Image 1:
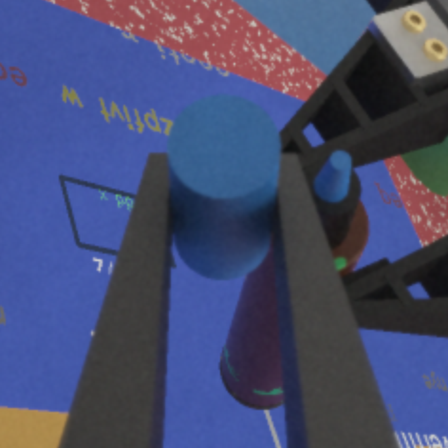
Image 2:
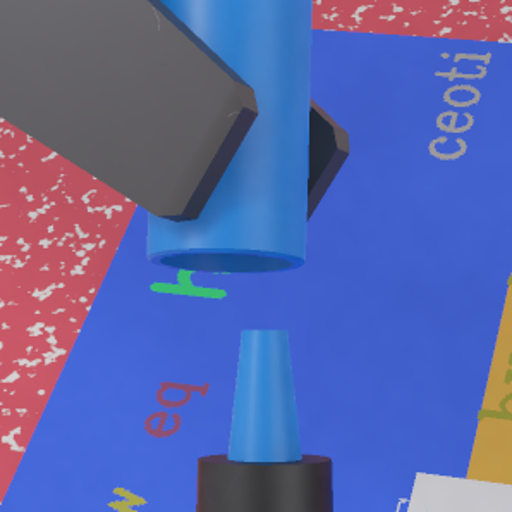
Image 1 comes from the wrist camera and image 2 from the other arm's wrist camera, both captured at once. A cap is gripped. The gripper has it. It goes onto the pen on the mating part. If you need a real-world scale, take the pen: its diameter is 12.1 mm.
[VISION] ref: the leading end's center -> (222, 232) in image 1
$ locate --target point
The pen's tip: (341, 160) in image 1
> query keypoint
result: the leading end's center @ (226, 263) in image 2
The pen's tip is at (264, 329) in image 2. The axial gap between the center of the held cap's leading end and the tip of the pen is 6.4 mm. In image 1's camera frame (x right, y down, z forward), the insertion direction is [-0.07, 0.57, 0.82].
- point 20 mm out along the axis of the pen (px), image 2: (264, 64)
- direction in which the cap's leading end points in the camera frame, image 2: [-0.02, 0.99, 0.11]
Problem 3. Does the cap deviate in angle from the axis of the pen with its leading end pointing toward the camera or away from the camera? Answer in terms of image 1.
away
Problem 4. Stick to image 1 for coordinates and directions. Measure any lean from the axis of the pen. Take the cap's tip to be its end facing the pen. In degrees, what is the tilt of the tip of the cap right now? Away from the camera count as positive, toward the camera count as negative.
+3°
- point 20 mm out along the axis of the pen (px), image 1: (362, 103)
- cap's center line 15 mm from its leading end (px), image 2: (229, 103)
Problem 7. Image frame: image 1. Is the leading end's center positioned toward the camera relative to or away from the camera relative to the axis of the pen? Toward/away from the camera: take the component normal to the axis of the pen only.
toward
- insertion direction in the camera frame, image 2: [0.00, 0.98, 0.20]
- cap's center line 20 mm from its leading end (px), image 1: (223, 180)
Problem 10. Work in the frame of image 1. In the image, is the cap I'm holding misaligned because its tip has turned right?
Yes
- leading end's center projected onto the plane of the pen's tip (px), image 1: (218, 248)
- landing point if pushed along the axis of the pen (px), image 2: (226, 329)
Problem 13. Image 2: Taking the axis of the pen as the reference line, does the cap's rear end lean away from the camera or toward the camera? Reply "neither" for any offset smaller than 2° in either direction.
away
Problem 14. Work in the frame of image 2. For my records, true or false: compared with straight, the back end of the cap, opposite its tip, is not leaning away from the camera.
False
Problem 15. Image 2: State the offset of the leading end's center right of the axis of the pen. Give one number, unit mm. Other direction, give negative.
-3
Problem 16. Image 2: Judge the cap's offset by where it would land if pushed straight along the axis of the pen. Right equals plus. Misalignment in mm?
-3 mm
